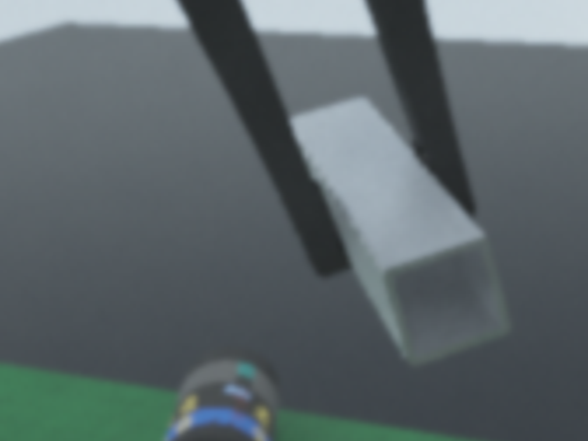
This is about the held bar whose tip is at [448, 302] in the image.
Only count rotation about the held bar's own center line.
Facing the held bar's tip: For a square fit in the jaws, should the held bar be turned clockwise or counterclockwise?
Counterclockwise

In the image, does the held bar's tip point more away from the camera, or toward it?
Toward
